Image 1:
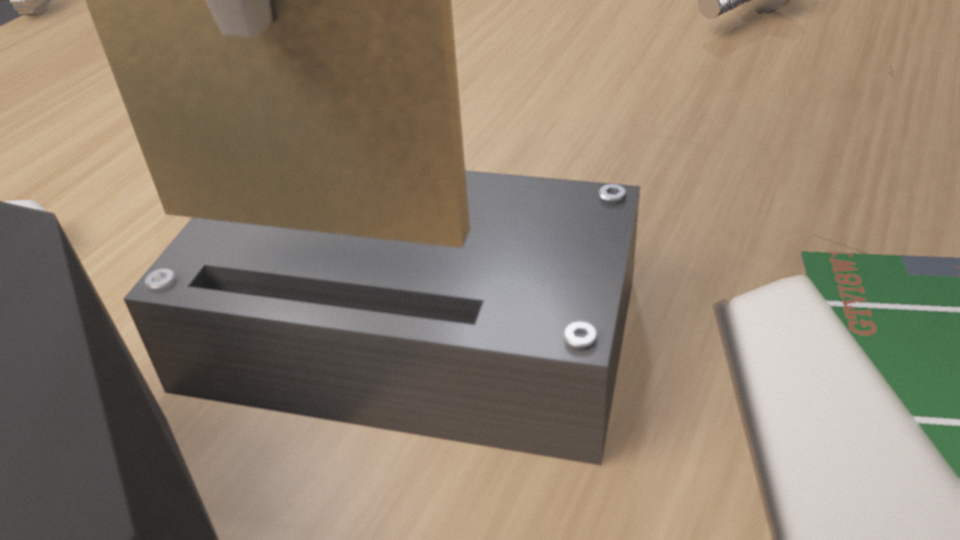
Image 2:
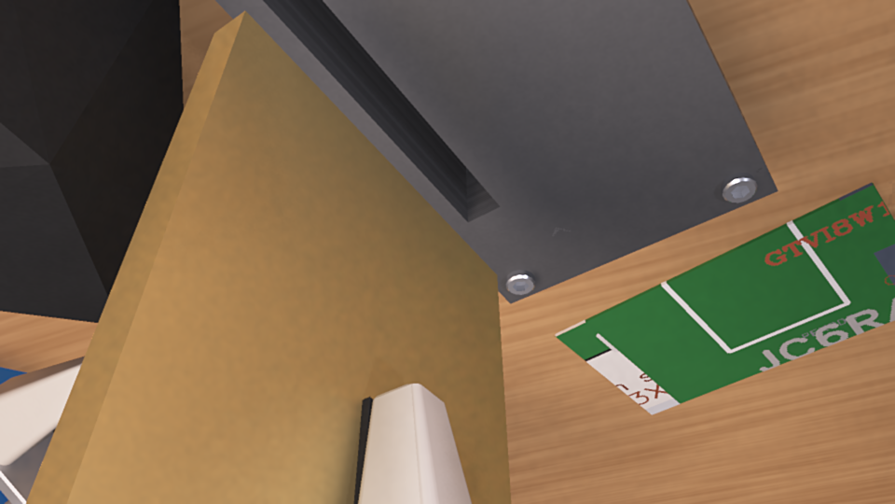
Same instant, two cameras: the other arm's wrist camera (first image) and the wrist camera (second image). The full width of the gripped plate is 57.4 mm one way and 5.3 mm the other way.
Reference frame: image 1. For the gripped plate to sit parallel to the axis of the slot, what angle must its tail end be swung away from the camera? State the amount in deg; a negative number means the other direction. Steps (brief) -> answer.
If it were straight, the gripped plate would be seen about 55° from end-on
It's seen about 55° from end-on
Its tail end leans 55 - 55 = 0°
So: 0
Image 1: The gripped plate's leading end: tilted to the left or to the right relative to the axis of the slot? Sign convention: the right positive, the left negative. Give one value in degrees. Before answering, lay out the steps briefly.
Leading end at [313, 222]
30 mm back along its center line: [278, 70]
If it were straight, that would be at [278, 70]
The difference has a component of 0.6 px to the left
At about 6.45 px/mm, that's 0.6 / 6.45 = 0.1 mm
Its tail end leans asin(0.1 / 30) = 0° that way
So: 0
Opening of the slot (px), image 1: [331, 293]
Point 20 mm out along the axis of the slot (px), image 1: [312, 209]
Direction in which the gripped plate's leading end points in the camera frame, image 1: [0.06, 0.76, 0.65]
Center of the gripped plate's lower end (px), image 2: [377, 171]
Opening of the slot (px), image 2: [385, 104]
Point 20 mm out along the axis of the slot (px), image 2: [377, 187]
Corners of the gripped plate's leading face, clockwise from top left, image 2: [214, 32], [245, 9], [497, 274], [470, 285]
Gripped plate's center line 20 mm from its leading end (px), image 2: [367, 275]
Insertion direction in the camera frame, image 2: [0.00, -0.73, 0.69]
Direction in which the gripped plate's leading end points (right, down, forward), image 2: [0.00, -0.73, 0.68]
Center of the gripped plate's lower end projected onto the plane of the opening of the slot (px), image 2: [383, 101]
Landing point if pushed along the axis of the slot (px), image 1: [329, 292]
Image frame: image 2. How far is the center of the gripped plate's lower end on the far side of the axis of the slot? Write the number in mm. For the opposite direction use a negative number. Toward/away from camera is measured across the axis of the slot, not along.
-0.4
